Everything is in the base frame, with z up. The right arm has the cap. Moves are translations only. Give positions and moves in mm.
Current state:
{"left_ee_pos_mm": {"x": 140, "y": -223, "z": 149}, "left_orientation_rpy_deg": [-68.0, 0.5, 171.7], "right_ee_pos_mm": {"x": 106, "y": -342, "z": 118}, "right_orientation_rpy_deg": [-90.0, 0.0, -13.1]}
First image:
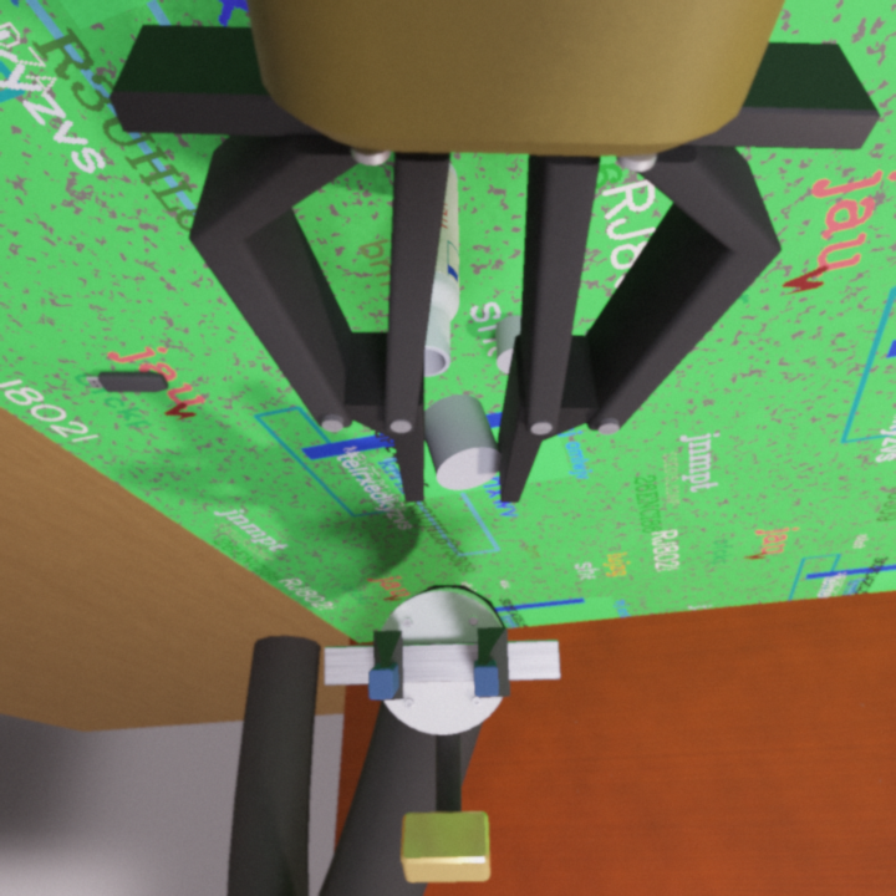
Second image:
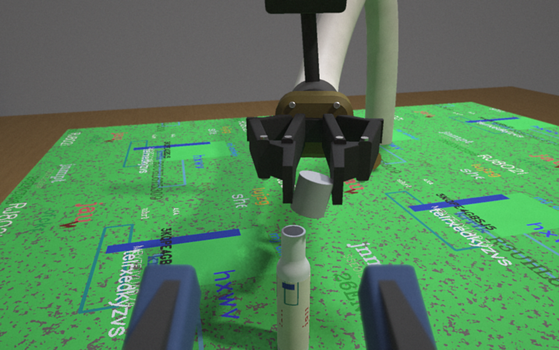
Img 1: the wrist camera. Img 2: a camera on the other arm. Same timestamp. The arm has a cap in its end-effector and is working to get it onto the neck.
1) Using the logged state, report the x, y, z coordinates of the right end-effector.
{"x": 106, "y": -342, "z": 118}
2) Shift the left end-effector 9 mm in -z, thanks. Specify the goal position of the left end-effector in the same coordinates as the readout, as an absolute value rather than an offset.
{"x": 140, "y": -223, "z": 140}
